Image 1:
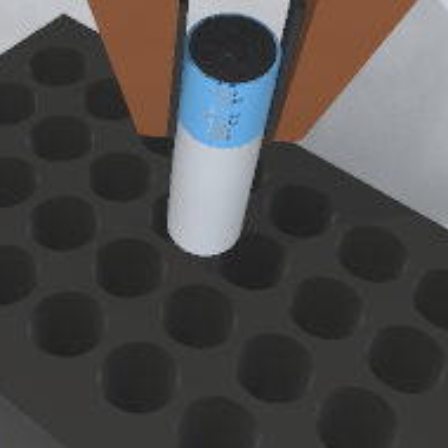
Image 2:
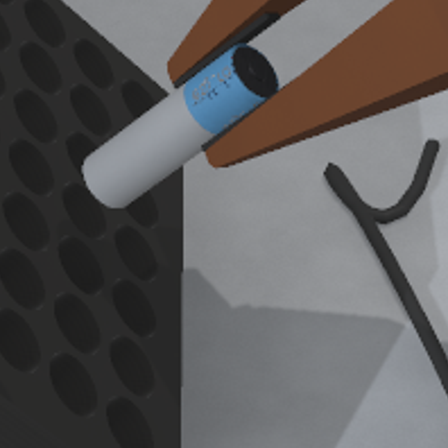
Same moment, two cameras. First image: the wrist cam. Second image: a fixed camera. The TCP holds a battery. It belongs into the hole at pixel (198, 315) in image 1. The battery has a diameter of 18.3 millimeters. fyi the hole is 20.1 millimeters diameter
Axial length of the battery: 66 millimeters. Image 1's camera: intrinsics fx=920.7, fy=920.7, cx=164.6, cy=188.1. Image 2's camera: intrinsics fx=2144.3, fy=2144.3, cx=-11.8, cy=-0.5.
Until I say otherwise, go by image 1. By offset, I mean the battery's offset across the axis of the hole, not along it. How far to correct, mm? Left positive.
-1.3 mm

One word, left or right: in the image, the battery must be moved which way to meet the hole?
right

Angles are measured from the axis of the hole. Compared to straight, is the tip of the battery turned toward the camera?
No

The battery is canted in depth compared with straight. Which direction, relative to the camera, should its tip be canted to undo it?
Toward the camera

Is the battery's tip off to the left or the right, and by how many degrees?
The left, 2°

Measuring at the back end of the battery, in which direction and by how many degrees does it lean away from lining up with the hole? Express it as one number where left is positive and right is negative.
-2°

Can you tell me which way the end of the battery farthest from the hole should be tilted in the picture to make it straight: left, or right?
Left

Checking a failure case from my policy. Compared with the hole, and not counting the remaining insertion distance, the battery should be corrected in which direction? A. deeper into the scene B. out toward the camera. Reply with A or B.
B

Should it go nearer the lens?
Yes
